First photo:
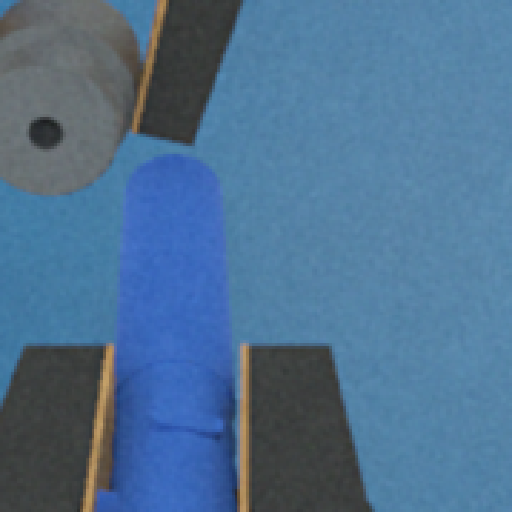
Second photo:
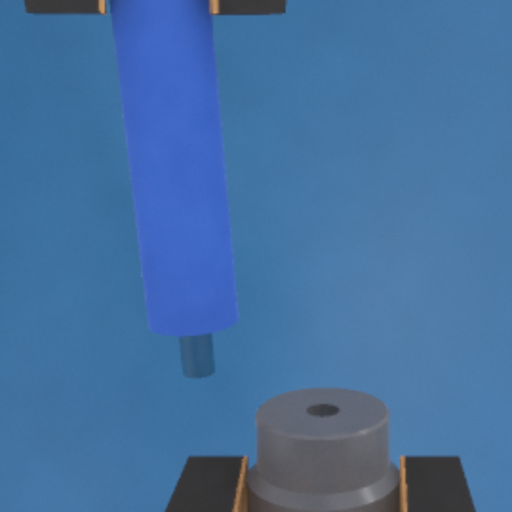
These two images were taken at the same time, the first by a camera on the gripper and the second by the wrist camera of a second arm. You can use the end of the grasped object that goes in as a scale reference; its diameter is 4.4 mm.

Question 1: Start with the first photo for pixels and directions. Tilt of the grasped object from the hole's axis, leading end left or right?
left
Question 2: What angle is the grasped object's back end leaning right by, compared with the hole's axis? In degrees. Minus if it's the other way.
2.6
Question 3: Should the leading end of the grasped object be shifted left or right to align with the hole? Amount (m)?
0.0165 m left
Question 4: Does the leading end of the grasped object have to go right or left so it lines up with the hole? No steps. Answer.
left
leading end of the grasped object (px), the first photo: x=173, y=169
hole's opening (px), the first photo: x=45, y=133
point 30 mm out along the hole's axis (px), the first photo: x=11, y=259
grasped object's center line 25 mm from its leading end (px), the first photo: x=173, y=279
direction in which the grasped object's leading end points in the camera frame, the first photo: [-0.06, -0.46, 0.89]
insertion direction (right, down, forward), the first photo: [-0.02, -0.46, 0.89]
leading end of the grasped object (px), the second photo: x=199, y=372
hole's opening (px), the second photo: x=322, y=410
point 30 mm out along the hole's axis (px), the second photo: x=319, y=195
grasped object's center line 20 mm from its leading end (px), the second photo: x=183, y=226
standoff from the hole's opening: 0.0064 m
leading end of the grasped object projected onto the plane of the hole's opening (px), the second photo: x=201, y=416
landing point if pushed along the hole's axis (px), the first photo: x=175, y=145
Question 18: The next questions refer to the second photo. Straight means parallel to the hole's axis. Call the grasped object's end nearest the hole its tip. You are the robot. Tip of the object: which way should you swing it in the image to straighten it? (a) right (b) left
b
